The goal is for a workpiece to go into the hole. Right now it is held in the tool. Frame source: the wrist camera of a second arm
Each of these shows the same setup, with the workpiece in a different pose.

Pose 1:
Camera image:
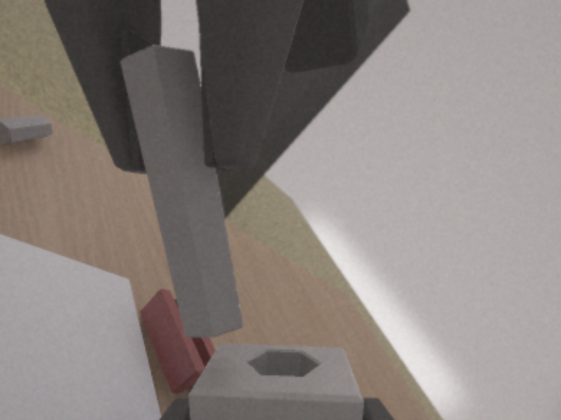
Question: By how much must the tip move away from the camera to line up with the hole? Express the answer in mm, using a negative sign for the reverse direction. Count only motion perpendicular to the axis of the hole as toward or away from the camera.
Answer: -1
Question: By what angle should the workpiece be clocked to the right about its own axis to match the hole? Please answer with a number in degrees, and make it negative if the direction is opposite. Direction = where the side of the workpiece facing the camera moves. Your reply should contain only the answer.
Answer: 20
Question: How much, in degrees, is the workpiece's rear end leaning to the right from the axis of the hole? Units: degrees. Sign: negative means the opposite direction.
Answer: -9

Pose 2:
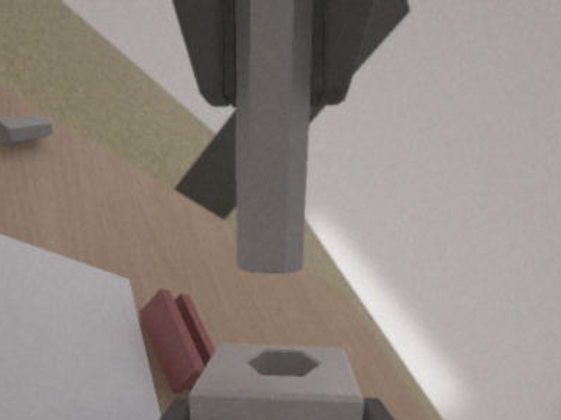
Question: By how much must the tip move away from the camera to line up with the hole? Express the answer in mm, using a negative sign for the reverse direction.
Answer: -4
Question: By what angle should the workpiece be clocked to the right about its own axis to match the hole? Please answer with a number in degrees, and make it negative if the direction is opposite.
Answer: 0
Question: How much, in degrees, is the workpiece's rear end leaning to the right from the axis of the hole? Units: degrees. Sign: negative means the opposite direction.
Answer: 0

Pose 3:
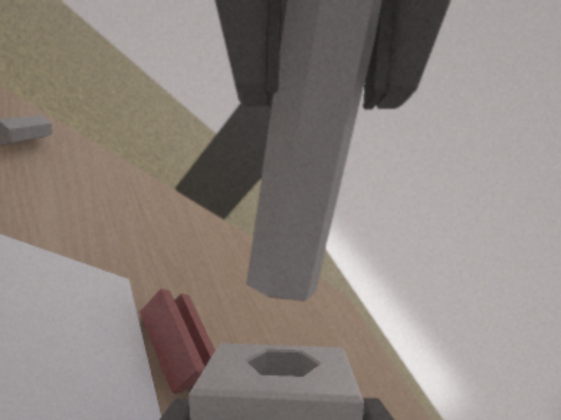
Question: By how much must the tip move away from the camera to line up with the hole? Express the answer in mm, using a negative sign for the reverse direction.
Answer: 6
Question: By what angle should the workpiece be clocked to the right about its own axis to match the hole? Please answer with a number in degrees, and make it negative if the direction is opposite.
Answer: -13
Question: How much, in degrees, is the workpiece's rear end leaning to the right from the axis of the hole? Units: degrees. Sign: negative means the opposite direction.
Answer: 9

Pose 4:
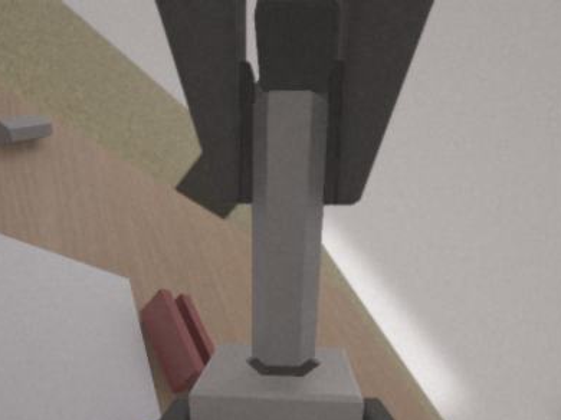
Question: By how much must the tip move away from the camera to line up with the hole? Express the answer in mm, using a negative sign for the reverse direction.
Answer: 0
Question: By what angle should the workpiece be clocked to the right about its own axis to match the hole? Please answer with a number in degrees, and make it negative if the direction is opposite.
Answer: 0
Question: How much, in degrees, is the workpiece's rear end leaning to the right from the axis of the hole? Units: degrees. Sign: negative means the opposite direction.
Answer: 0

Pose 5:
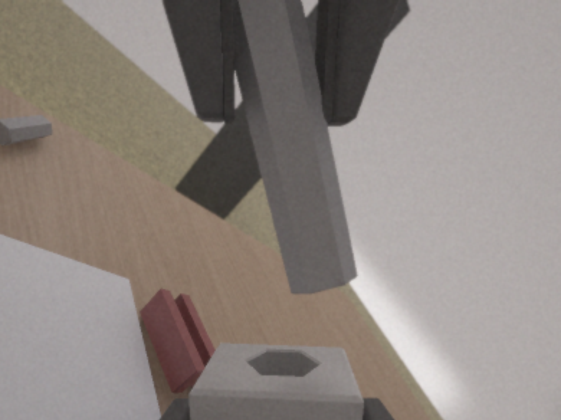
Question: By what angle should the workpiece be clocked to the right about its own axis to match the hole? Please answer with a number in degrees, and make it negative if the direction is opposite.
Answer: 0
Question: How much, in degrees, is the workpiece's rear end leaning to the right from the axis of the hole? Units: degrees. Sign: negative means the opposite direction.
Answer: -16

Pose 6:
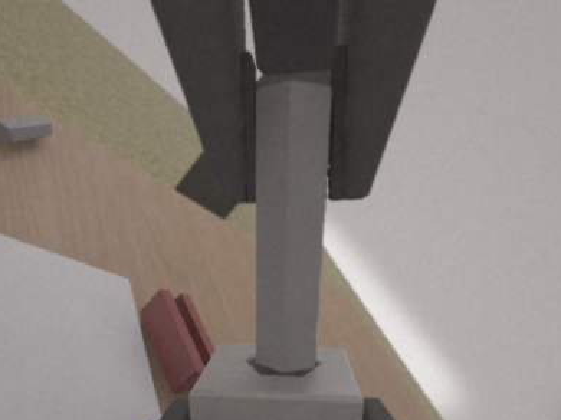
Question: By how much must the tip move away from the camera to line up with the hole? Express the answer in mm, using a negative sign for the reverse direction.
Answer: 4
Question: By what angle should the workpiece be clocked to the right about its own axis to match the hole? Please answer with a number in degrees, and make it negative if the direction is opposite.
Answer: -24
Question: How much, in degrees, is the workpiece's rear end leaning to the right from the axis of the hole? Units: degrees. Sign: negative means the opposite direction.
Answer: 0

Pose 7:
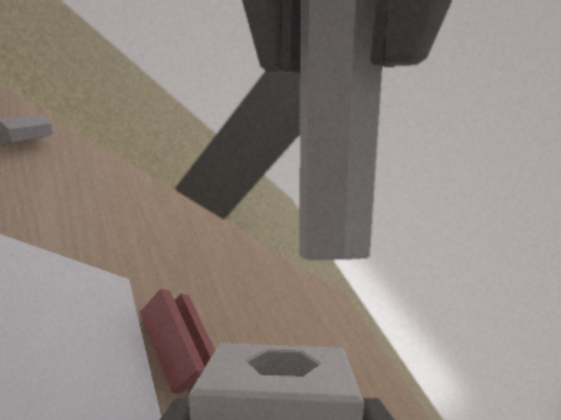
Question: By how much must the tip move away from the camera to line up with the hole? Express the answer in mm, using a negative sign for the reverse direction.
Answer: 2
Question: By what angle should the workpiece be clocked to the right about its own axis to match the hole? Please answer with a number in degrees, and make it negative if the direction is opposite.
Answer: 20
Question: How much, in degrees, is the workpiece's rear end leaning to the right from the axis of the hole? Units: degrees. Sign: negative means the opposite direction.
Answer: -2

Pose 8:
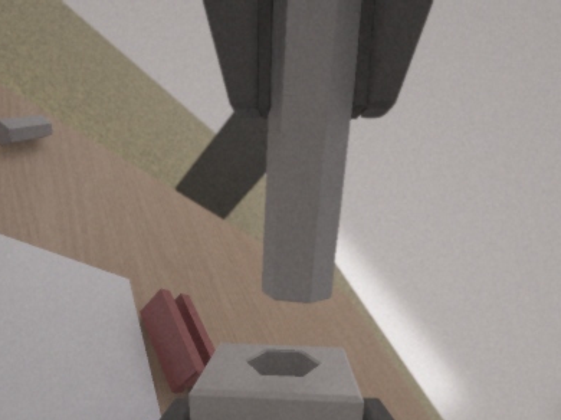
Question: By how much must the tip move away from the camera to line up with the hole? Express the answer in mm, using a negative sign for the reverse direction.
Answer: 5
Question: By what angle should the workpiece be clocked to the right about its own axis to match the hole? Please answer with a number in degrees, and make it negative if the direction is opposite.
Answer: 8
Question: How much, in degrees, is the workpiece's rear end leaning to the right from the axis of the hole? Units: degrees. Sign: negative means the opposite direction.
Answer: 2
